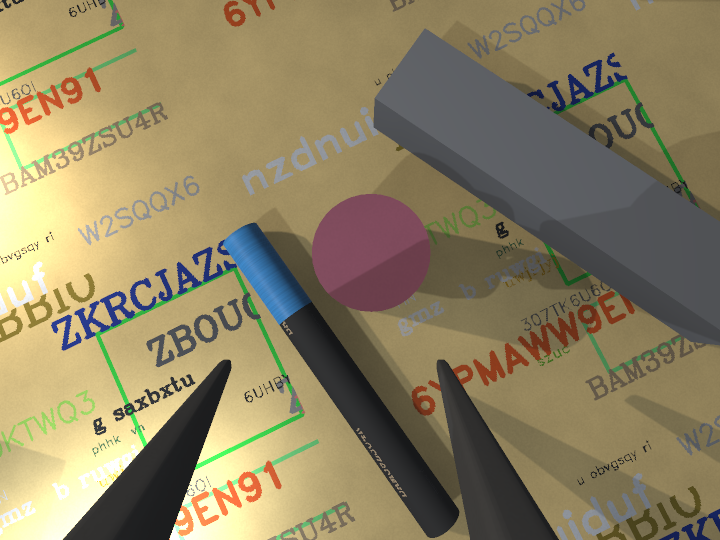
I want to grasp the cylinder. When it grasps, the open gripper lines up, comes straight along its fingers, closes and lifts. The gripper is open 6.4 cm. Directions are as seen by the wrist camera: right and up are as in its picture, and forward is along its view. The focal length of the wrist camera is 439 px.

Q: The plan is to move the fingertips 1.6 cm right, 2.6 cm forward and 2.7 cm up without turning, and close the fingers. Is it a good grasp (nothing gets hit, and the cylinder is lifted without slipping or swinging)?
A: Yes
